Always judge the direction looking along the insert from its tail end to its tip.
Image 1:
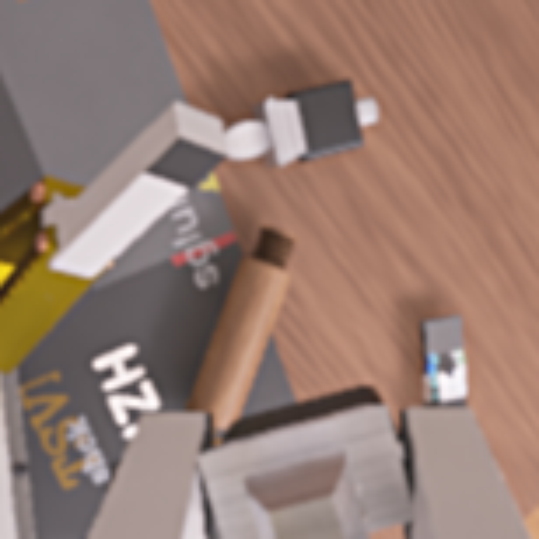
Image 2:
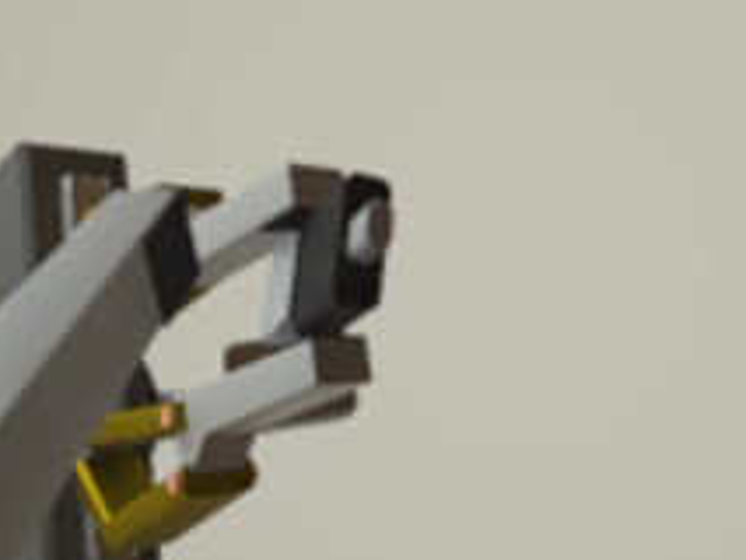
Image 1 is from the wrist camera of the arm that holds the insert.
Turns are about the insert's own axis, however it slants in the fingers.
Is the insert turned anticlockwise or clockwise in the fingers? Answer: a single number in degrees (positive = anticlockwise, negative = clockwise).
14.4
